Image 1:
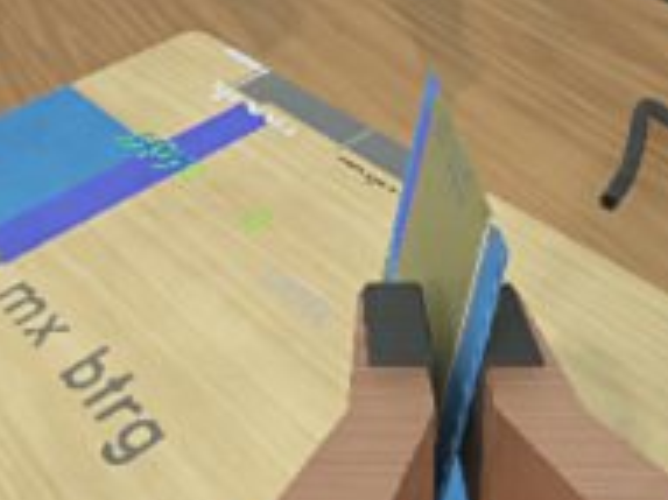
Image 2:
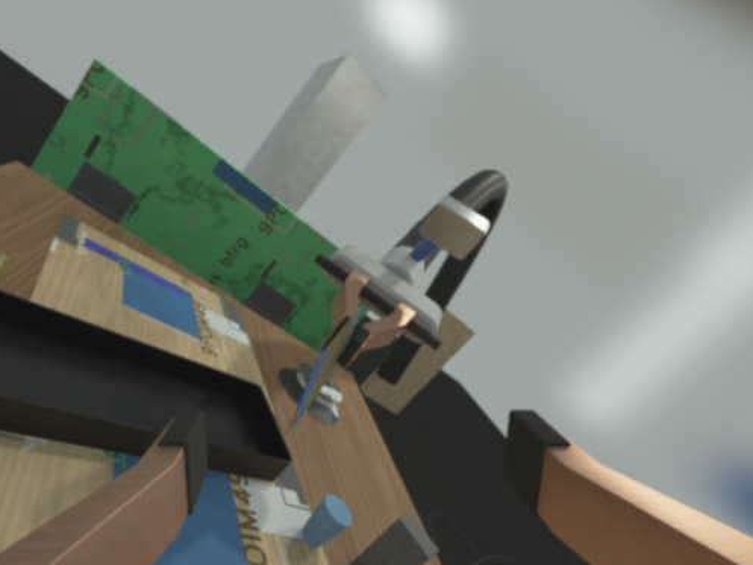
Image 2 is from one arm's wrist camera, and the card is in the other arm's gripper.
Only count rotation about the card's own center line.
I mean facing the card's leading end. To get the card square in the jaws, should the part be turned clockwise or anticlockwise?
clockwise
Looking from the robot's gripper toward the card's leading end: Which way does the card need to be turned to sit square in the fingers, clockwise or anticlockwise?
anticlockwise
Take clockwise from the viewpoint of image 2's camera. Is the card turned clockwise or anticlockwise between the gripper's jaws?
anticlockwise
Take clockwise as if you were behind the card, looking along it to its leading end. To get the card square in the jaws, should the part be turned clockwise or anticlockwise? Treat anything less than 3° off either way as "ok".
anticlockwise
